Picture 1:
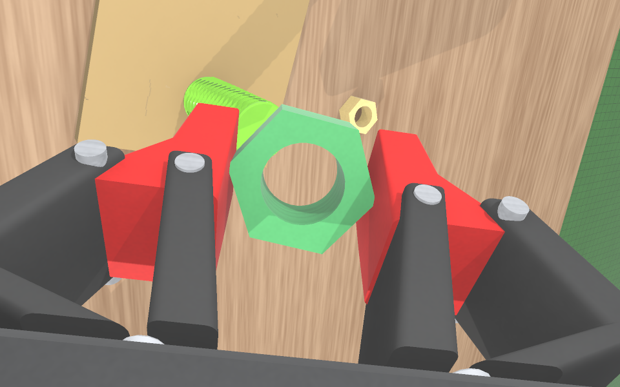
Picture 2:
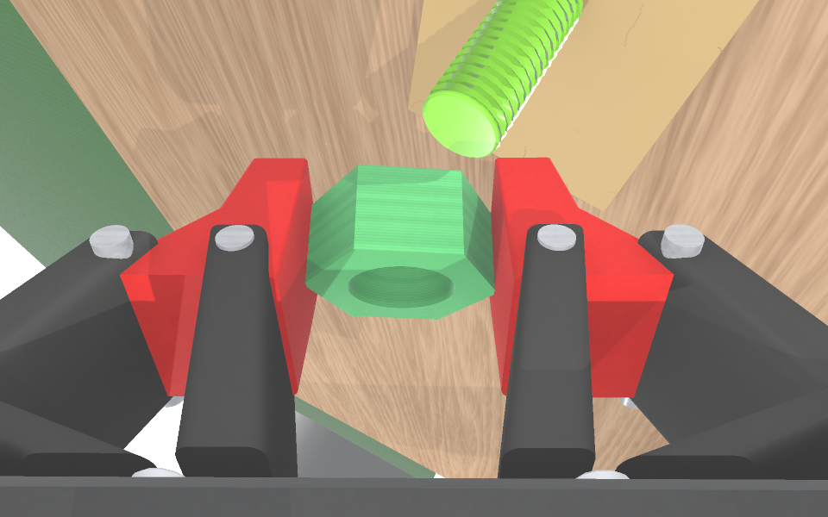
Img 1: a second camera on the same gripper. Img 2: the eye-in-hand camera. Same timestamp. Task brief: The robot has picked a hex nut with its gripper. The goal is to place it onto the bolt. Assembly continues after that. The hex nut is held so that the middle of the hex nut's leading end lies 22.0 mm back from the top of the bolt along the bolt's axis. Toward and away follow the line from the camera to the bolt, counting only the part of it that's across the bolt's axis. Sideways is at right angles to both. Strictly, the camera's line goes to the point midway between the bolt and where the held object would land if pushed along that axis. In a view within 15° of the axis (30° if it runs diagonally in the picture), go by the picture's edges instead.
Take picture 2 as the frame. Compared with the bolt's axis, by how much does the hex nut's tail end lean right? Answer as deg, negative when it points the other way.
28.6
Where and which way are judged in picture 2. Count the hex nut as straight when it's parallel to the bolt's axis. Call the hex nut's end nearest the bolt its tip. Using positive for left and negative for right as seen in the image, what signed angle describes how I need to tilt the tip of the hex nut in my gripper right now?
-28.6°
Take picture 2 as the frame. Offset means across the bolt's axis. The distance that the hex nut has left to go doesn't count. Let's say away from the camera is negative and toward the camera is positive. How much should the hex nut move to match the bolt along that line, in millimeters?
-3.1 mm
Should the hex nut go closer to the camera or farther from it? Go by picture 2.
Farther
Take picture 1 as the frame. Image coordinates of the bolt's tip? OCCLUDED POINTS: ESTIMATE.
[262, 132]
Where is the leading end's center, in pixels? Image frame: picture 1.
[300, 170]
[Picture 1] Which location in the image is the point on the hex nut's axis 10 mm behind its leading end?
[302, 180]
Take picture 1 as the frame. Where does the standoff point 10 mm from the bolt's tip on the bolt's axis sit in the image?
[280, 142]
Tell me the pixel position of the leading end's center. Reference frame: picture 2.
[402, 210]
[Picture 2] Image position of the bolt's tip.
[458, 127]
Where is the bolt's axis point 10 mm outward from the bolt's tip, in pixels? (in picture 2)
[432, 166]
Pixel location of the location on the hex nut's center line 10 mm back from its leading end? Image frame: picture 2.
[401, 267]
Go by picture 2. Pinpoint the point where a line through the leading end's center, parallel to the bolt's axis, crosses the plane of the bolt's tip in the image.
[464, 118]
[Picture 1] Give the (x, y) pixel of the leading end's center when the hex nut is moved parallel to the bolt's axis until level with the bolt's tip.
[256, 143]
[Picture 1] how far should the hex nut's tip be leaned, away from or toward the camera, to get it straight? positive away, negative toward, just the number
-28.1°
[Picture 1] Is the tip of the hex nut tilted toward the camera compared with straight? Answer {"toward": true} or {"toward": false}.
{"toward": false}
